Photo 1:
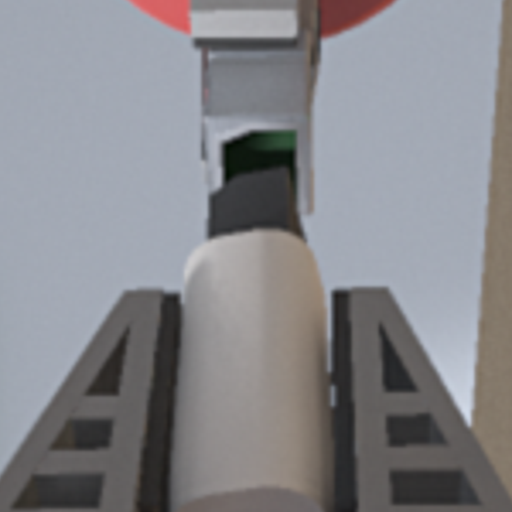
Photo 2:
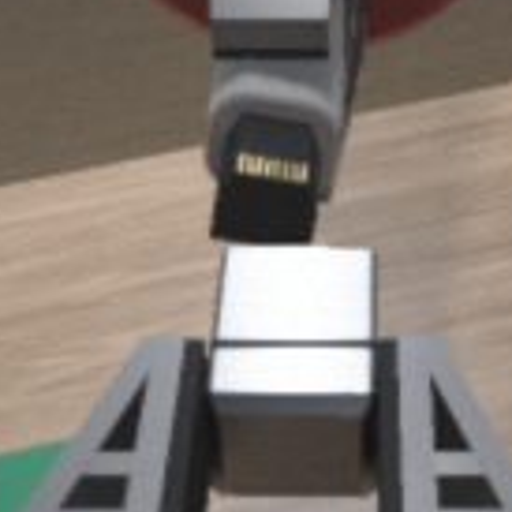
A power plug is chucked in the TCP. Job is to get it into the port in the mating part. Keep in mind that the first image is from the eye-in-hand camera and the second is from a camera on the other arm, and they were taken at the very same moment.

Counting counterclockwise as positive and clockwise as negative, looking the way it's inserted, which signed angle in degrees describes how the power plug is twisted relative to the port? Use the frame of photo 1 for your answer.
10.9°
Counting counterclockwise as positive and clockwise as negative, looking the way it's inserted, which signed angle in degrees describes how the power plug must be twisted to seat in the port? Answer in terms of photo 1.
-10.9°
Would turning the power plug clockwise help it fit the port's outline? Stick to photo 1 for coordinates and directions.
Yes.
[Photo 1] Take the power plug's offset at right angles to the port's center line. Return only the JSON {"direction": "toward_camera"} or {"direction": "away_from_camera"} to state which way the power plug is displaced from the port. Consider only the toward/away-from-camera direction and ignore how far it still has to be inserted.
{"direction": "toward_camera"}
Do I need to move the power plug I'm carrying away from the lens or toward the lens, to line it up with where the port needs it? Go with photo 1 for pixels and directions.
I need to move it away from the lens.
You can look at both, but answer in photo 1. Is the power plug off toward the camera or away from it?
toward
